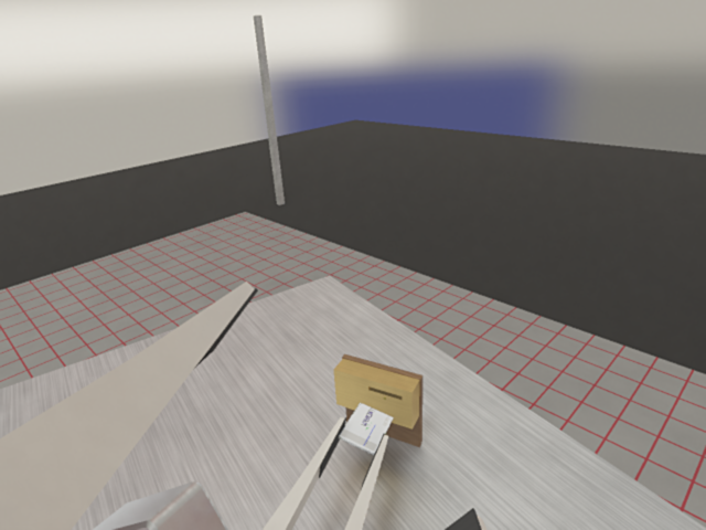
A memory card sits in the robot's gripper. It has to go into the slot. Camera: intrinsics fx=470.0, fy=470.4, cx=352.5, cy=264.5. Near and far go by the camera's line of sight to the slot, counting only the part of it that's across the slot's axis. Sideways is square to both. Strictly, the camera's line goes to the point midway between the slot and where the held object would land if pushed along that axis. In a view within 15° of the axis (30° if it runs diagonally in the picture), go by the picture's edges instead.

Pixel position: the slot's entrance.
(384, 393)
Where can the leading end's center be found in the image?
(376, 410)
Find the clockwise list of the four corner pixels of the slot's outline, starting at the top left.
(368, 386), (401, 396), (402, 400), (368, 390)
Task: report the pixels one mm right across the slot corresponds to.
1.5
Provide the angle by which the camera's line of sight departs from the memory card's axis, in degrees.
48°
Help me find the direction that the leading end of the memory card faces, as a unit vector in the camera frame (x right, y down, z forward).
[0.42, -0.41, 0.81]
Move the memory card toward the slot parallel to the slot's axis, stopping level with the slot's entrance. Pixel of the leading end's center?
(384, 397)
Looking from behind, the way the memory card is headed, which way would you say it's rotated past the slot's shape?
Clockwise.
